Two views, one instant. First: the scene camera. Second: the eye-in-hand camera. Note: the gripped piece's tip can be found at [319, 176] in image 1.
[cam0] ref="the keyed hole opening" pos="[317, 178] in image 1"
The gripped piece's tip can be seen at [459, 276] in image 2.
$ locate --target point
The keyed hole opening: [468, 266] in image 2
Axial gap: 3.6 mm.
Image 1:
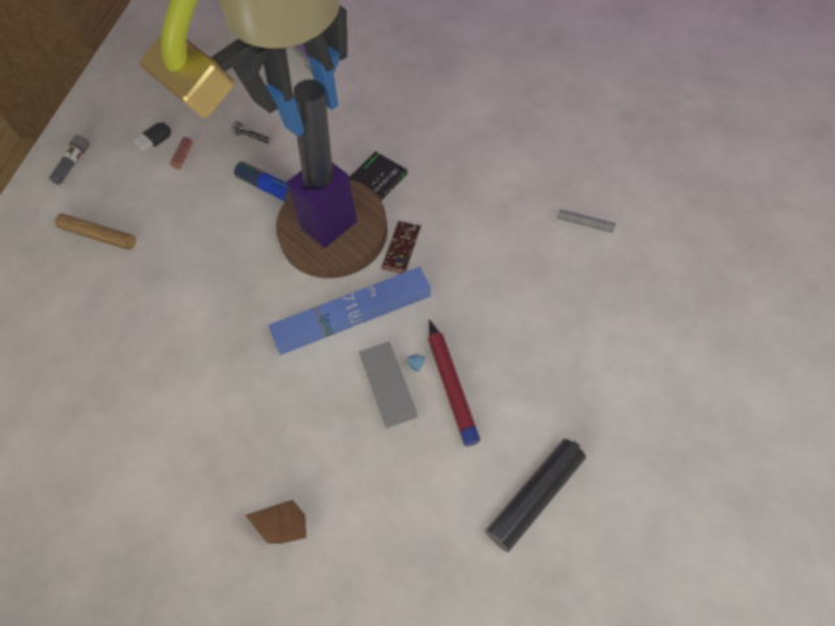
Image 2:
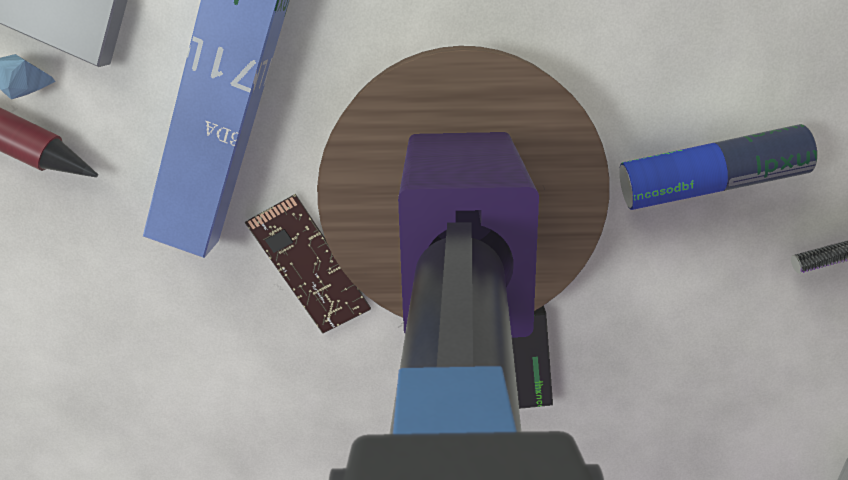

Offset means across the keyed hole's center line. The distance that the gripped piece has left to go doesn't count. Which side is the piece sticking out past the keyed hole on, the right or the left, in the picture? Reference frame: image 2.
left
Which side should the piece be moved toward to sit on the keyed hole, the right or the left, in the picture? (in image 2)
right
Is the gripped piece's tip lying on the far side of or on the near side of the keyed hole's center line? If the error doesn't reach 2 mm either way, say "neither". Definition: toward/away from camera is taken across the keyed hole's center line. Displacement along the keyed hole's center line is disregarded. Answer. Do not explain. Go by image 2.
neither
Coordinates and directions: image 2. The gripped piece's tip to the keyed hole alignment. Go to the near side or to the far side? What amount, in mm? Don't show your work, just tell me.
1 mm to the near side
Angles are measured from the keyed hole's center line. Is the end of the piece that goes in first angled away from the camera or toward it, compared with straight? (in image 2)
toward
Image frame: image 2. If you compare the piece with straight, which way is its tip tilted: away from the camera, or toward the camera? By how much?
Toward the camera, 4 degrees
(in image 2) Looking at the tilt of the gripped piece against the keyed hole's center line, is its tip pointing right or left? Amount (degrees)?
3° right
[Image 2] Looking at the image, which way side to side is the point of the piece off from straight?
Right
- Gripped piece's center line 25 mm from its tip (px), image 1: [317, 156]
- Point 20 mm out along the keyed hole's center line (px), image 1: [313, 163]
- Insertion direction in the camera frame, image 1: [0.04, 0.48, 0.88]
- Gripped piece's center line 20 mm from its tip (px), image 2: [458, 317]
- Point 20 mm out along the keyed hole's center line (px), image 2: [472, 300]
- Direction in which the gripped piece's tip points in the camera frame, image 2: [0.06, -0.43, 0.90]
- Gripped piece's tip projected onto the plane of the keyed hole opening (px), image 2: [459, 271]
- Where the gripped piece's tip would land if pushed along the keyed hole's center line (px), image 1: [320, 179]
